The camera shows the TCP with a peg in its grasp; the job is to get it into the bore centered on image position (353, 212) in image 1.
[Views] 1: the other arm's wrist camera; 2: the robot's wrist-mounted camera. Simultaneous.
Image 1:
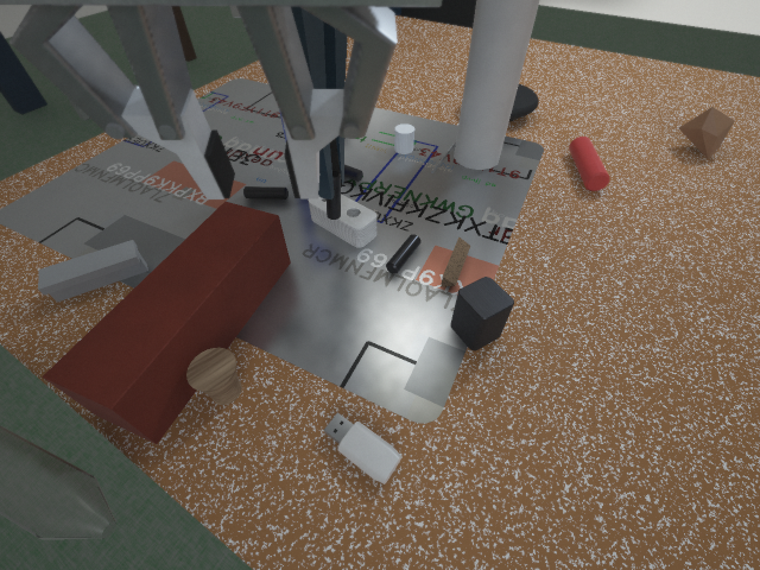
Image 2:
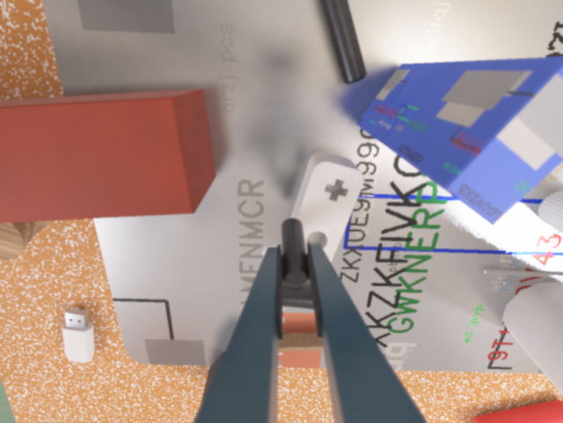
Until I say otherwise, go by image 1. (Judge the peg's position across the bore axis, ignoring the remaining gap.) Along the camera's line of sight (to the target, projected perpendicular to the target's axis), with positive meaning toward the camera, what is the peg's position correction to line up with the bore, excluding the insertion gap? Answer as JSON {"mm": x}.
{"mm": -6.3}

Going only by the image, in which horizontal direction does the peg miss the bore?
Leftward

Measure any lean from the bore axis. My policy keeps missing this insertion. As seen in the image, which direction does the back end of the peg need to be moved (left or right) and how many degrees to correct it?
Left, 4 degrees

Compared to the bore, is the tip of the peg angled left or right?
Left.

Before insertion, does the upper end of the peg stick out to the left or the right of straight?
right

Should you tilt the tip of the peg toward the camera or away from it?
toward
